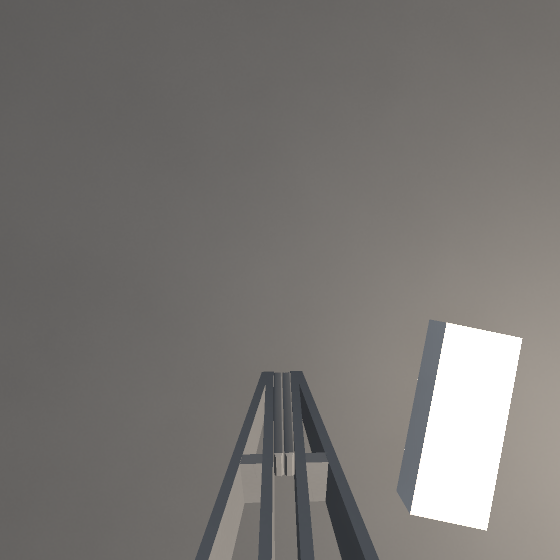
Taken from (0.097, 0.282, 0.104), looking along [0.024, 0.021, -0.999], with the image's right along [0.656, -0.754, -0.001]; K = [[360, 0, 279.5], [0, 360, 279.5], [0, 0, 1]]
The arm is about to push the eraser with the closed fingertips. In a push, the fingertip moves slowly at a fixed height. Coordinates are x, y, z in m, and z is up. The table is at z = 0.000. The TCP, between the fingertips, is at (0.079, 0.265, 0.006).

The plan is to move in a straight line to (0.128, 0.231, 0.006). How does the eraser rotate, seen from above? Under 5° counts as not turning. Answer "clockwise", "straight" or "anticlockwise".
clockwise

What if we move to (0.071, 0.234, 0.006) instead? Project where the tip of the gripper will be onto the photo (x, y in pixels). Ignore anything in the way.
(350, 478)

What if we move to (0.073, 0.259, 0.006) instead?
(283, 411)

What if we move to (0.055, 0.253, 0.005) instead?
(259, 473)

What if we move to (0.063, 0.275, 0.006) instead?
(215, 401)

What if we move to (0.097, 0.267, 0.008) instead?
(322, 325)
